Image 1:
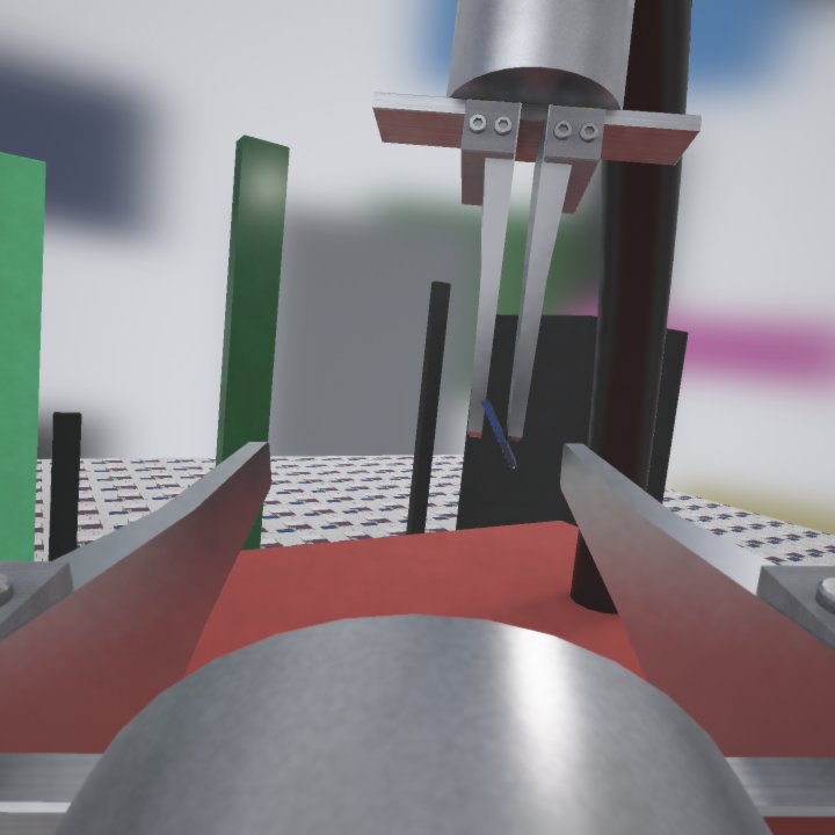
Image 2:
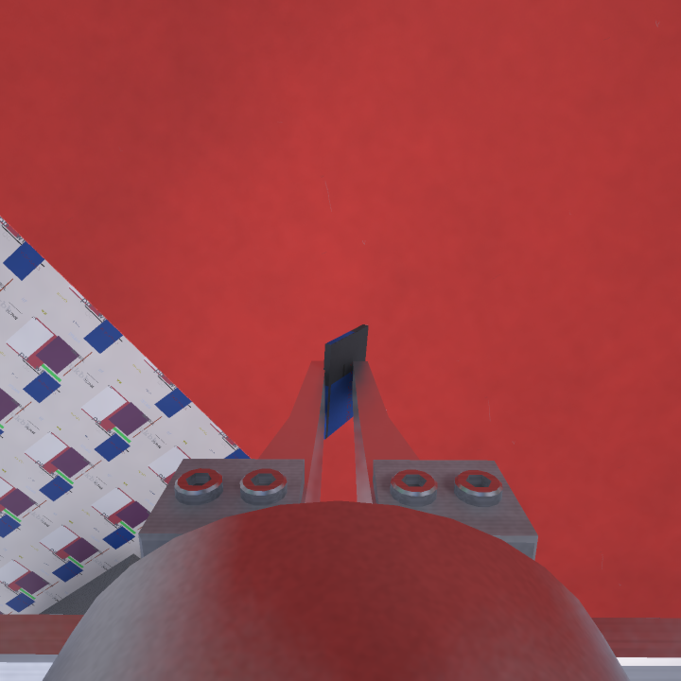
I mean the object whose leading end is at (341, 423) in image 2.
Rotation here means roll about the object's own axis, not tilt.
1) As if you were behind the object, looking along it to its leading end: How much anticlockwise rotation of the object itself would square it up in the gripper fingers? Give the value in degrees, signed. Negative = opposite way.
30
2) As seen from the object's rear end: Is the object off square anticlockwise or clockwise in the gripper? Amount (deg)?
Clockwise, 30°
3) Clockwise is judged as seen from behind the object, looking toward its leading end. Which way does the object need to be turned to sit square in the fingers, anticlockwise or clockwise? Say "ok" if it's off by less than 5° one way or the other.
Anticlockwise
